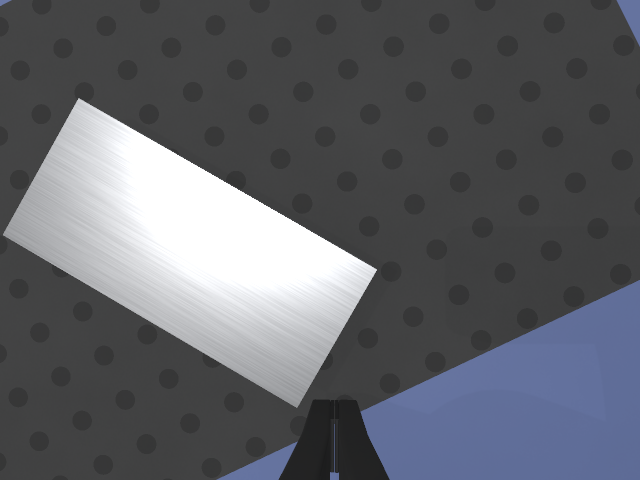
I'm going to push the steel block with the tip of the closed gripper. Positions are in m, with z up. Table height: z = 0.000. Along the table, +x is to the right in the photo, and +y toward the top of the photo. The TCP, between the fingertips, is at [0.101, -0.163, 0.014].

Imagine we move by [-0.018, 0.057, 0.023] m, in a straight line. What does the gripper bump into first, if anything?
The steel block
